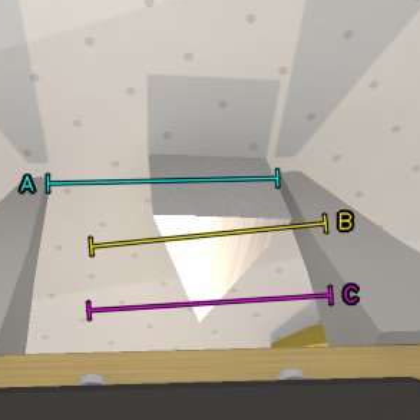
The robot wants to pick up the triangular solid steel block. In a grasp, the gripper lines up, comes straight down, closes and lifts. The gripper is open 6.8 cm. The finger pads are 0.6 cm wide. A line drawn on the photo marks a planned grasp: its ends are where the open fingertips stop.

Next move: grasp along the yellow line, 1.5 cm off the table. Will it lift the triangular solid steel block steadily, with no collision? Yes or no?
Yes
